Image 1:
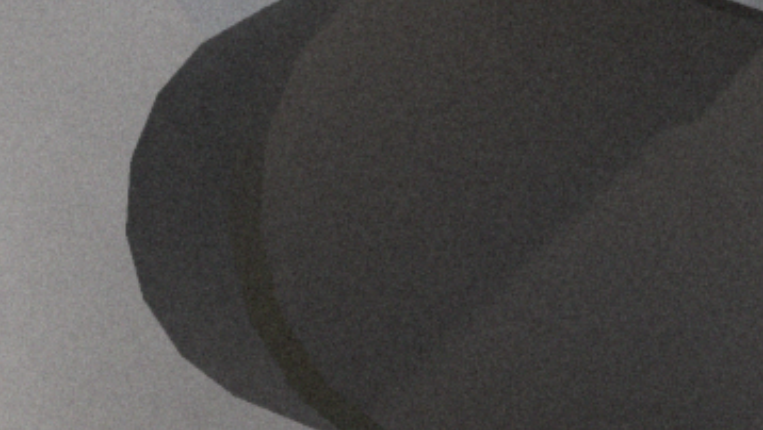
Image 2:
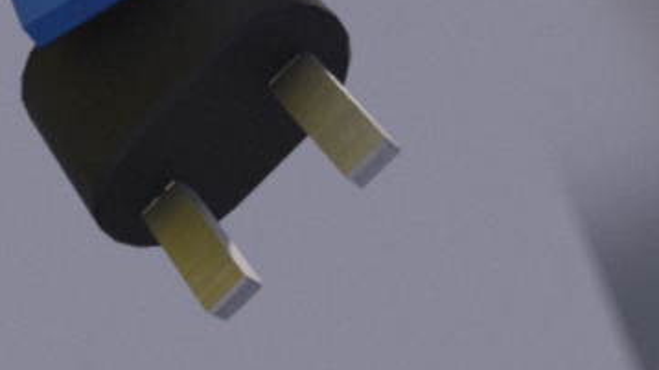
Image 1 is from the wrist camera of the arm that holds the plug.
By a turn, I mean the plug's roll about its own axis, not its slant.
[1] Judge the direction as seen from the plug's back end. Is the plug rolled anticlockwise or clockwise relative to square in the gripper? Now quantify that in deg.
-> Clockwise, 11°
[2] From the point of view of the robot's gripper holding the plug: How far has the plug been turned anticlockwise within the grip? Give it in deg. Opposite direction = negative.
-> -11
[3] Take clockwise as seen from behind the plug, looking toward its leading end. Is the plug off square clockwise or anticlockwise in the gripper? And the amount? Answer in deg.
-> Clockwise, 11°
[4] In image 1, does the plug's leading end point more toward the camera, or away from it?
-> Away
